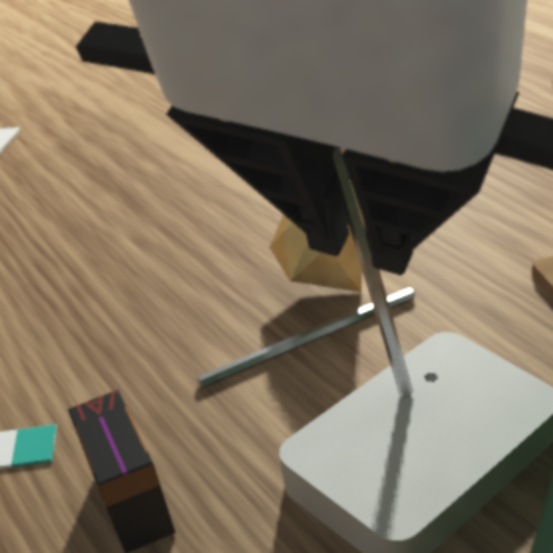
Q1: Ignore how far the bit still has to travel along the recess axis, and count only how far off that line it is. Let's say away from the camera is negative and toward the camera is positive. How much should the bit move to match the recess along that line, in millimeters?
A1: -7.6 mm

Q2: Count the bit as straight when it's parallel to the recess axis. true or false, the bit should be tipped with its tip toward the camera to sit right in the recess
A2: true

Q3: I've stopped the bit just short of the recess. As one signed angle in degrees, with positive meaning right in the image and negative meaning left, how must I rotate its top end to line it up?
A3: 11°

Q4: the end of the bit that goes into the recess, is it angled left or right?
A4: right

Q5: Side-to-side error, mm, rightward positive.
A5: -7.1 mm
